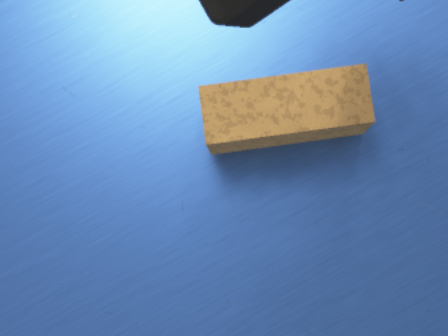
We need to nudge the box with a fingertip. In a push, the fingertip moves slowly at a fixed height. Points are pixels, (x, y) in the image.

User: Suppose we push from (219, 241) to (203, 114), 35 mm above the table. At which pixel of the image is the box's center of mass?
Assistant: (284, 111)

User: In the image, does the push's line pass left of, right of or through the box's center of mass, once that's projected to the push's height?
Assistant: Left of it

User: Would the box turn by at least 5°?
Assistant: Yes
